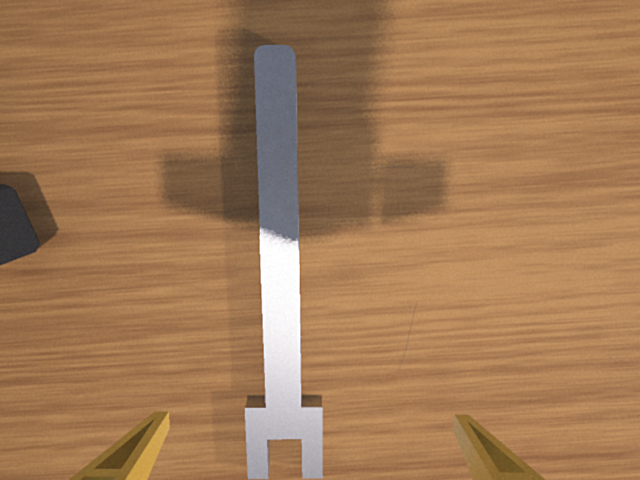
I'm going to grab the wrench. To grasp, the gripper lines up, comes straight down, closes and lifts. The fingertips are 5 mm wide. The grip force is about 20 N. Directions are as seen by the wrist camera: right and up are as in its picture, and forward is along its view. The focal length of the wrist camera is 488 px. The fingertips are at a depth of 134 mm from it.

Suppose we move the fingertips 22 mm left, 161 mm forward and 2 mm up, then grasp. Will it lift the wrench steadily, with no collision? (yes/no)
yes

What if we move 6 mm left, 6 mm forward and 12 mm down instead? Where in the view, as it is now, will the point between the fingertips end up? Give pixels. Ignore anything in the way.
(289, 453)

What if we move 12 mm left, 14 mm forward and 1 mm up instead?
(271, 399)
